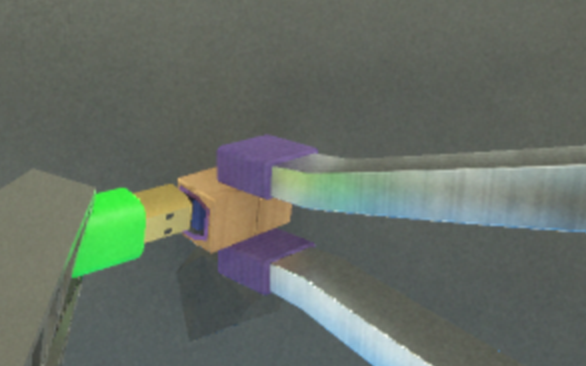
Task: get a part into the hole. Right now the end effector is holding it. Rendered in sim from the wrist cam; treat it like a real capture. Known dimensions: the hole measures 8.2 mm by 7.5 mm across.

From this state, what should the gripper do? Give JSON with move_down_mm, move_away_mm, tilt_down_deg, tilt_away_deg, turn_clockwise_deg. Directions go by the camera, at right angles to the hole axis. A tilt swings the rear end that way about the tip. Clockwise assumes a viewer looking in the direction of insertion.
{"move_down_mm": 2.2, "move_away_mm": 0.3, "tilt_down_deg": 2, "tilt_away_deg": -2, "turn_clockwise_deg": -4}
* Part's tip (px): [180, 208]
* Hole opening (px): [193, 215]
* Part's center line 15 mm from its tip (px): [118, 226]
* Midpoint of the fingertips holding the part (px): [57, 231]
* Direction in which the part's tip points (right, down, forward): [0.71, -0.14, 0.69]
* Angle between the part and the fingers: 43°
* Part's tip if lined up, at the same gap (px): [183, 219]
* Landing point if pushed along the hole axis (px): [190, 205]
